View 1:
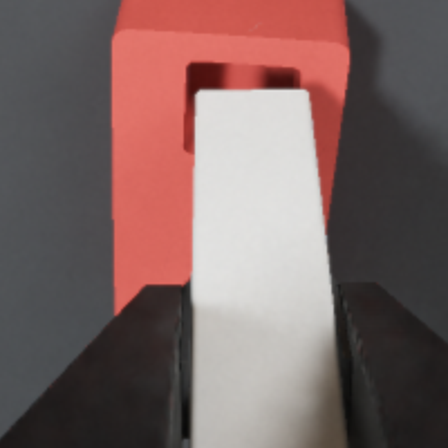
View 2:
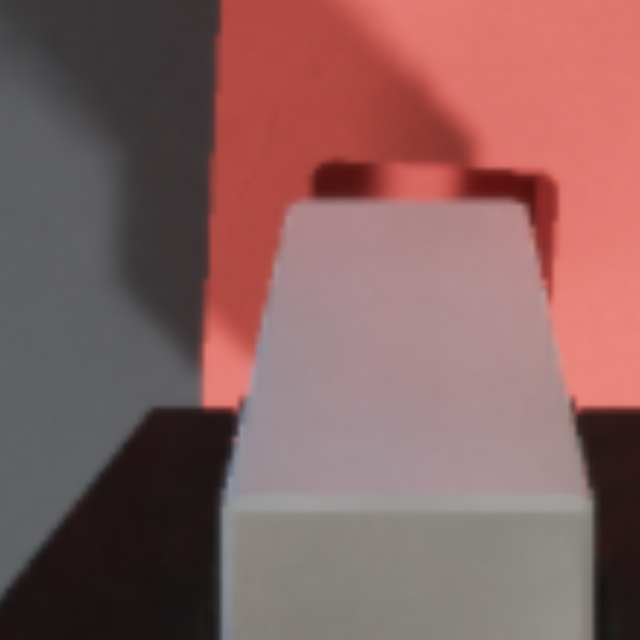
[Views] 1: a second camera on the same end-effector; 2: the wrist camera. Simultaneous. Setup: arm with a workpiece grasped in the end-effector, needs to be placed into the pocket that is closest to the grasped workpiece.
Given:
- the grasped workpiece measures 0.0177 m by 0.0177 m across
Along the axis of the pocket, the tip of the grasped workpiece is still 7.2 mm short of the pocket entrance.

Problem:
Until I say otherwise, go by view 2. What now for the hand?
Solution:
Tilt the workpiece's back end 3° right, pivoting on its tip. Turn it 3° clockwise, as seen from its back end. Shift the workpiece 2.0 mm right and 0.7 mm up in the image. Then slide it straight in.
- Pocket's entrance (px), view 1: (240, 111)
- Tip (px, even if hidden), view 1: (252, 133)
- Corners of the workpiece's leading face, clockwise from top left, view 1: (199, 91), (304, 90), (301, 173), (202, 174)
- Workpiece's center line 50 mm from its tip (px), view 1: (262, 364)
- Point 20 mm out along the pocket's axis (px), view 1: (237, 185)
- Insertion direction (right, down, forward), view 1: [0.04, -0.63, 0.78]
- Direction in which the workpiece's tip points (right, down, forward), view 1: [-0.01, -0.63, 0.77]
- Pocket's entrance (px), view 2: (429, 287)
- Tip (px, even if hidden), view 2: (407, 317)
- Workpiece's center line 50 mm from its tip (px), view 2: (407, 504)
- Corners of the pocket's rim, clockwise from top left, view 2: (312, 159), (560, 172), (542, 412), (299, 400)
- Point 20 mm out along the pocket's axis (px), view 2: (444, 348)
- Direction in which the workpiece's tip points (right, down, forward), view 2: [0.00, -0.26, 0.96]
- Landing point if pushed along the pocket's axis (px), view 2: (402, 296)
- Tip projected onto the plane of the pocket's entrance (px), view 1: (252, 108)
